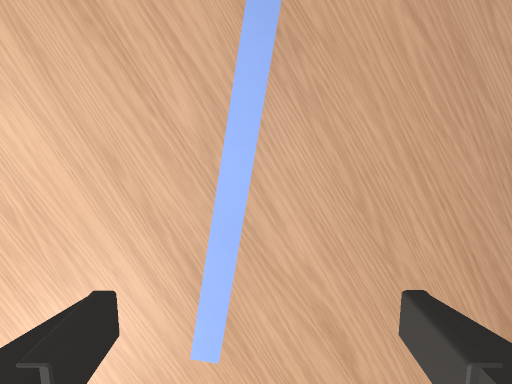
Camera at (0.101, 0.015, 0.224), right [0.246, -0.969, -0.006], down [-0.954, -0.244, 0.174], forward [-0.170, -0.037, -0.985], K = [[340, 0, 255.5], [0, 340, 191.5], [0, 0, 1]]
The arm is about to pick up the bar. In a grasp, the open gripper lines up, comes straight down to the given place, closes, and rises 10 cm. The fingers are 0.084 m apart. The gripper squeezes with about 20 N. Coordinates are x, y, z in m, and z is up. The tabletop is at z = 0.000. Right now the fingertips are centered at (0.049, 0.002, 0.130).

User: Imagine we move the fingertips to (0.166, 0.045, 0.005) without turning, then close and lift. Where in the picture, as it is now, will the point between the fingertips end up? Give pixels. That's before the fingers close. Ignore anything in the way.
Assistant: (237, 12)

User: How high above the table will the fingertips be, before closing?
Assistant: 0.005 m

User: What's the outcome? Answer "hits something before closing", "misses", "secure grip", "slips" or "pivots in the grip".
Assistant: secure grip
